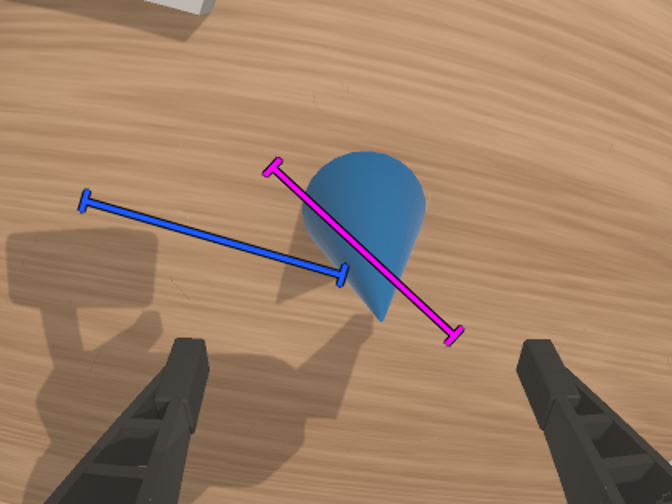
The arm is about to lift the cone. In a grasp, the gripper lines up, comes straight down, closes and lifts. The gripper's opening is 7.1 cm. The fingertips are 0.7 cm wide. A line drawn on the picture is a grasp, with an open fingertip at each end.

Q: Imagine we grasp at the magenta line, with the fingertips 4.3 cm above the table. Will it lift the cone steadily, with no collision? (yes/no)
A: yes
